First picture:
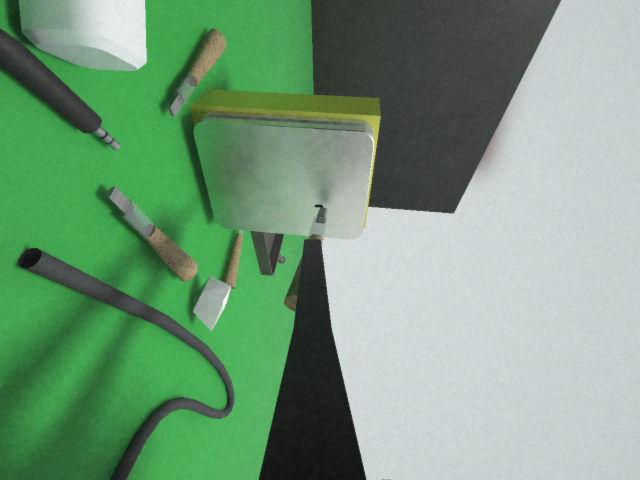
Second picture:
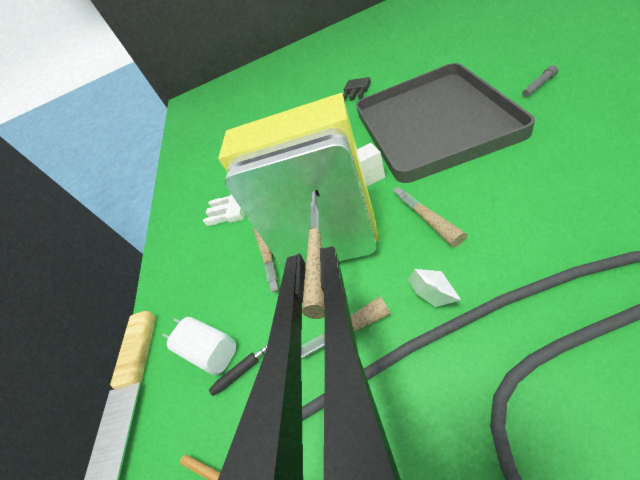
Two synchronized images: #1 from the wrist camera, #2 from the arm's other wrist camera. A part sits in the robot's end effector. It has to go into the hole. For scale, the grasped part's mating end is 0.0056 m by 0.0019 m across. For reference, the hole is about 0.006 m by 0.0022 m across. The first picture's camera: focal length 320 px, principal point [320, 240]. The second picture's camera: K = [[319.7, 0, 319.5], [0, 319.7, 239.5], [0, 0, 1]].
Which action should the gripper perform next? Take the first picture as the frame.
Move the part 3.0 mm to the left and 1.3 mm further from the camera. Then slide it straight in.
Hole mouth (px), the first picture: [318, 206]
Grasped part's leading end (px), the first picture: [323, 208]
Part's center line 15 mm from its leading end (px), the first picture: [319, 223]
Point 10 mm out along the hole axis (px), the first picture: [316, 215]
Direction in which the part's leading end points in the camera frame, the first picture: [0.14, -0.62, 0.77]
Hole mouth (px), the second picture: [317, 193]
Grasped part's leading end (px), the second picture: [314, 194]
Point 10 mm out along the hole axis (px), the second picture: [317, 204]
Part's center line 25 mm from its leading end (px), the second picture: [314, 226]
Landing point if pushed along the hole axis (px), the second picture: [314, 189]
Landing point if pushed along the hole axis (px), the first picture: [324, 205]
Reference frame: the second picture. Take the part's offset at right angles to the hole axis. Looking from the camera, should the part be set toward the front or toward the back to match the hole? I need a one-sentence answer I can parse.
It should be set toward the back.
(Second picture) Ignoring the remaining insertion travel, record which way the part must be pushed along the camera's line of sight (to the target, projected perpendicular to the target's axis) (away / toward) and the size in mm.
Away, 2.8 mm
